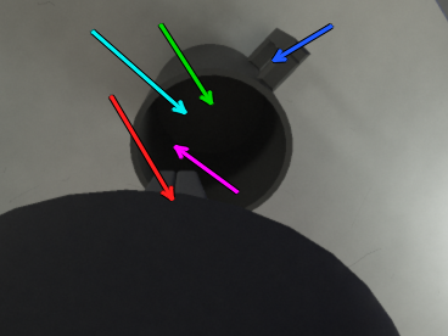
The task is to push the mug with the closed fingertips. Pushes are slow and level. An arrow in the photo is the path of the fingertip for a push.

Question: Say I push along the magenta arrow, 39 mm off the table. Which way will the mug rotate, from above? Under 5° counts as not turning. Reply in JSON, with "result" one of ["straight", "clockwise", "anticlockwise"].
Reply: {"result": "clockwise"}

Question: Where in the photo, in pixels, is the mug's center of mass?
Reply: (217, 111)

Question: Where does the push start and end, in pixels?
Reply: From (236, 191) to (176, 147)
